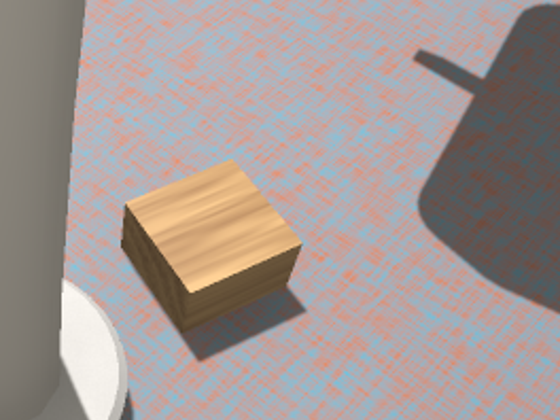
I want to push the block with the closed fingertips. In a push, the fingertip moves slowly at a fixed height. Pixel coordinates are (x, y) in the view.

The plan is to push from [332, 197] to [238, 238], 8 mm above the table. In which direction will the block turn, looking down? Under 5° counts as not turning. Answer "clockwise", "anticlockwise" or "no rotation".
no rotation
